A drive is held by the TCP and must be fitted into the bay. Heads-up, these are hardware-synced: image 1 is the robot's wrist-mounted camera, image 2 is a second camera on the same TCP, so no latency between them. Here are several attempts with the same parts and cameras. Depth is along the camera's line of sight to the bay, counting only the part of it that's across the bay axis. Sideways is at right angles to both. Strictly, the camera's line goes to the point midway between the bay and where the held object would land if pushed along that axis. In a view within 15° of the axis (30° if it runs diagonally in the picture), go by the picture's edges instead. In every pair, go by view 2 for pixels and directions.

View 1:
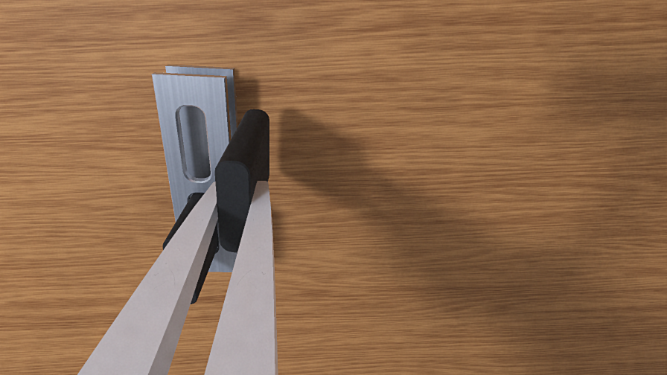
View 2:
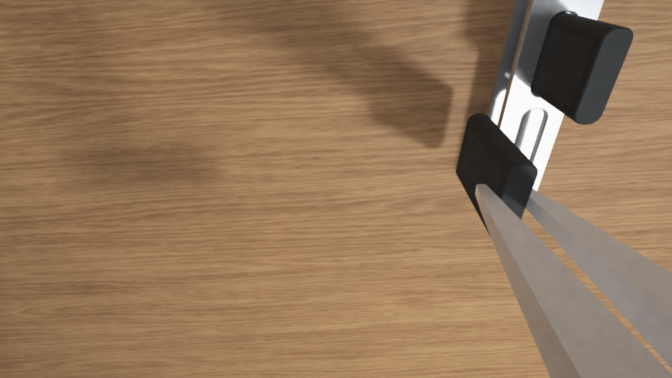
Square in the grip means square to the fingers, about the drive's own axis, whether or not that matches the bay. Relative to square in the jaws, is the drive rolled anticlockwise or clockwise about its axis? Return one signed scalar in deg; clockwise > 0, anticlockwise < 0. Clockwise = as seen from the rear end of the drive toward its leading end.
4
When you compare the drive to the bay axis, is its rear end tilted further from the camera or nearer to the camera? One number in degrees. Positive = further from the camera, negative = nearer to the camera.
0
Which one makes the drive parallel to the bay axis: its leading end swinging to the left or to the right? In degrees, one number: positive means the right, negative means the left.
0
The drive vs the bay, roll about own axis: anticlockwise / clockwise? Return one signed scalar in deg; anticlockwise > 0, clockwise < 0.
-1
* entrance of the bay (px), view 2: [526, 143]

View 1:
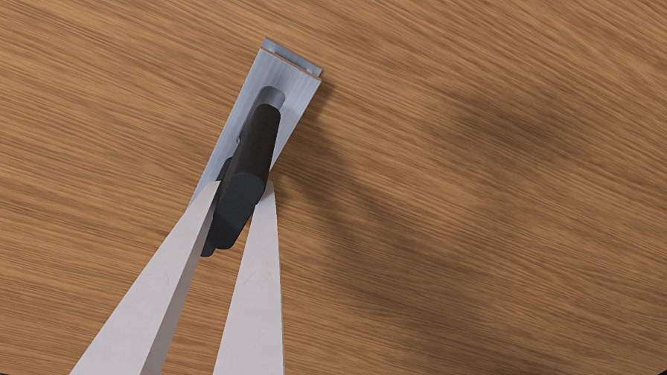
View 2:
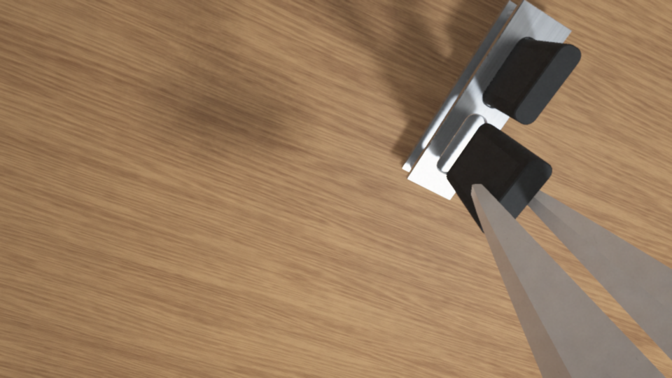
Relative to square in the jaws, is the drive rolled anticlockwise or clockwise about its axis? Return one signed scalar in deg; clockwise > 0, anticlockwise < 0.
30
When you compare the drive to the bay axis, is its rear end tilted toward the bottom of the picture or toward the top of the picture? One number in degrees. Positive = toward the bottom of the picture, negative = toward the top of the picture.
0
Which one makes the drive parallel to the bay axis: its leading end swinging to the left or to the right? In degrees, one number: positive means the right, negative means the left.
0
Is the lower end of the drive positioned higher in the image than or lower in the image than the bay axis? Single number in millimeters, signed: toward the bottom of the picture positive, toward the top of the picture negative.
-0.4
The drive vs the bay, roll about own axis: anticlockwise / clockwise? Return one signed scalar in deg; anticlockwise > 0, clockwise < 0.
0
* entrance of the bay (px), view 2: [461, 145]

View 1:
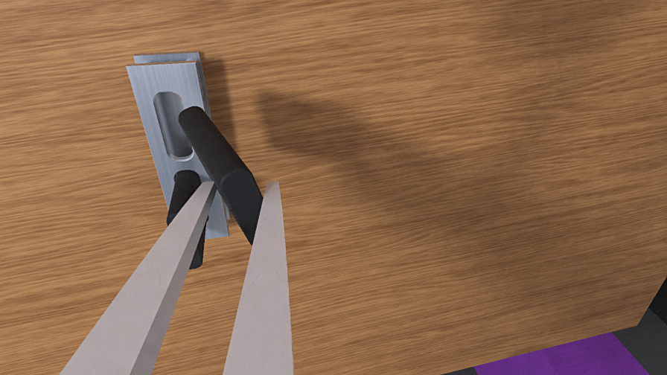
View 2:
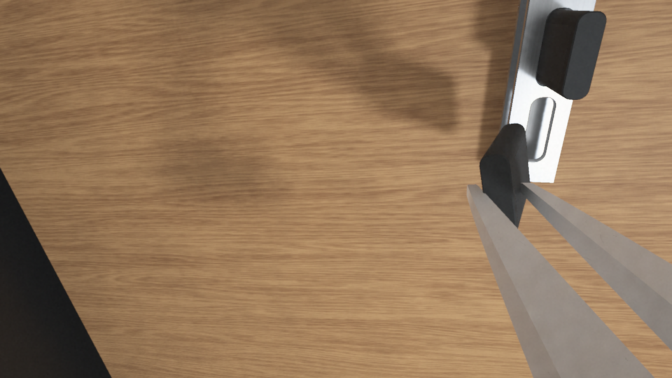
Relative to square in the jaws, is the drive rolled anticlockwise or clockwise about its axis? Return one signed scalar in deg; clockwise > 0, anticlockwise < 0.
-13
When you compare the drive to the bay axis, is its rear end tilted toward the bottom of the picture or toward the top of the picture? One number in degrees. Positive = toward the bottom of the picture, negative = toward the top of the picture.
-1
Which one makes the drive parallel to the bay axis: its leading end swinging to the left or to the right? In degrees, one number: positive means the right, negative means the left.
-20
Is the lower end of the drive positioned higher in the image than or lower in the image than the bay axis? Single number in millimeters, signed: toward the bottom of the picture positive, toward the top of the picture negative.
6.7
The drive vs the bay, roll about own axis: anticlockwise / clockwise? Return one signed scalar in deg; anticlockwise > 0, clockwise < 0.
14
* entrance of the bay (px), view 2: [538, 130]

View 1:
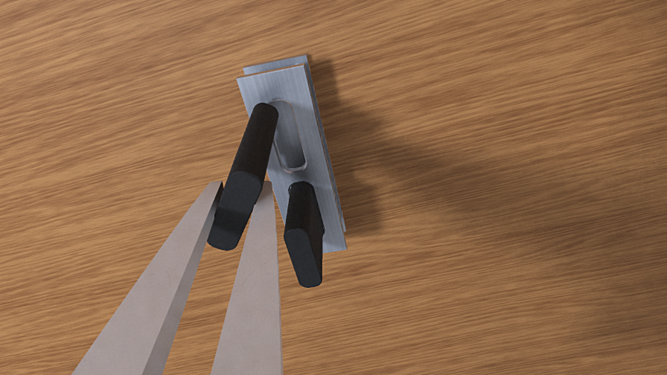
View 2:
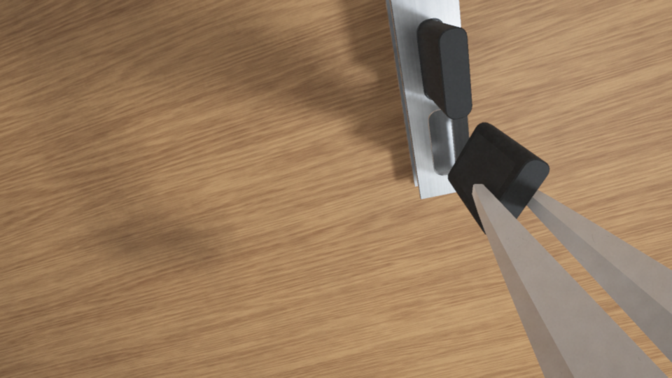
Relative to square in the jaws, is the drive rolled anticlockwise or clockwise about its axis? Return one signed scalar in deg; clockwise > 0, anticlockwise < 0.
25
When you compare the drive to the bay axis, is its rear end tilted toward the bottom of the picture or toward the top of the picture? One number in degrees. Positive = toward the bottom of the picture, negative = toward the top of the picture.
-3
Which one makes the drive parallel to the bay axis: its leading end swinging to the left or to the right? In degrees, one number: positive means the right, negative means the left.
0
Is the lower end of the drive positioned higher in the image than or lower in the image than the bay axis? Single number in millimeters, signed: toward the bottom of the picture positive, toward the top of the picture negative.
3.6
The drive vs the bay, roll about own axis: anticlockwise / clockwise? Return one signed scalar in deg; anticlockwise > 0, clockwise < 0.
-36
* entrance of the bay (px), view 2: [443, 143]
